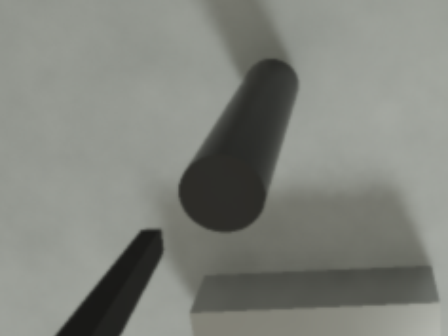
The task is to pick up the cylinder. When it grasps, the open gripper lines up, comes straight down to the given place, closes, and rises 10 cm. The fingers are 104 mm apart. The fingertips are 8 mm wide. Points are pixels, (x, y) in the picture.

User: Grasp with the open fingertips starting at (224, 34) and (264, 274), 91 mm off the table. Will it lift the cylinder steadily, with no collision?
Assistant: Yes
